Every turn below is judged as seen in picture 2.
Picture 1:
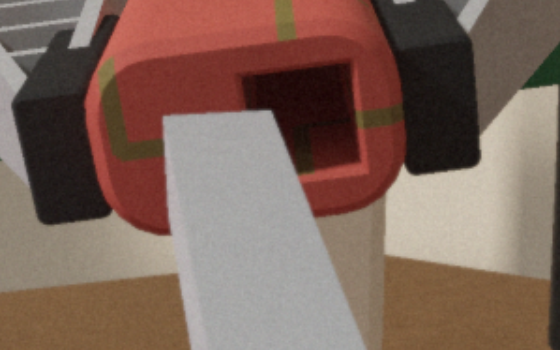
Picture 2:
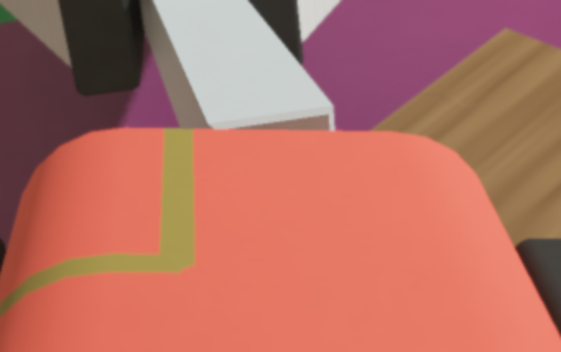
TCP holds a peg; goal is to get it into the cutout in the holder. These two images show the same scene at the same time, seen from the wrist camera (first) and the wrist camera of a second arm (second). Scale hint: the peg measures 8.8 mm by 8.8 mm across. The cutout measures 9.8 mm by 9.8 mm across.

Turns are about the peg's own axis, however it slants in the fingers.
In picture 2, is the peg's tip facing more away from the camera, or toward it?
Toward

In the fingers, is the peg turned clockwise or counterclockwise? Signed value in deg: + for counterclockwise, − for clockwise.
-2
